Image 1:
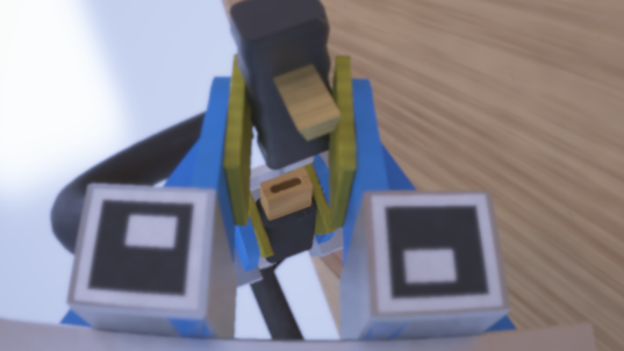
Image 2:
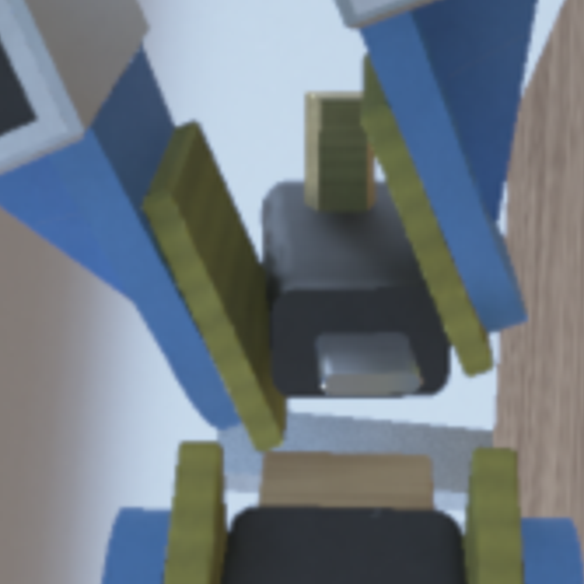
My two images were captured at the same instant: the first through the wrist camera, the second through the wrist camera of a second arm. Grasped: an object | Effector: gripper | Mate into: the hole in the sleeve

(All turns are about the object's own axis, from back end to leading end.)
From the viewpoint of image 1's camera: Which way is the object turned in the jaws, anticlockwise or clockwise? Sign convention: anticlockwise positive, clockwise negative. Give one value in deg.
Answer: +22
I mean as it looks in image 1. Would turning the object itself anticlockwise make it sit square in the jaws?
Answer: No
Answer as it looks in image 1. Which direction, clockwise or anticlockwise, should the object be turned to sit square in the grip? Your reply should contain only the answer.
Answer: Clockwise
